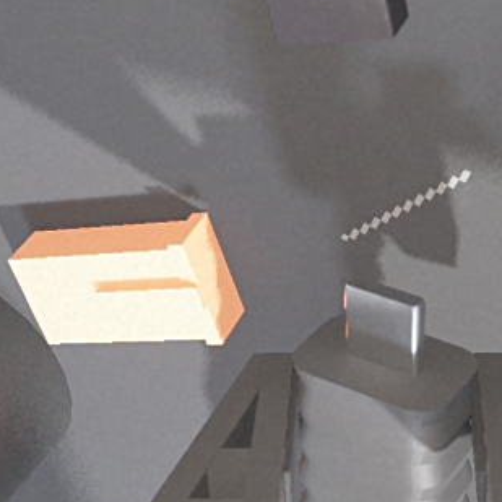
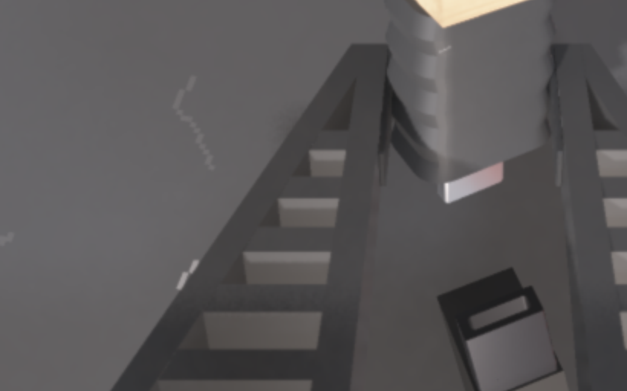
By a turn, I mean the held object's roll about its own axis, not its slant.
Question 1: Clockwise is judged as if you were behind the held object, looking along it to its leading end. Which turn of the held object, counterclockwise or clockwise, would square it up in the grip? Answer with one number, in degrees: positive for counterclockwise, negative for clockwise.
-30

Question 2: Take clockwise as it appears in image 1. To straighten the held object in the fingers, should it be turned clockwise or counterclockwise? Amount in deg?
Counterclockwise, 30°
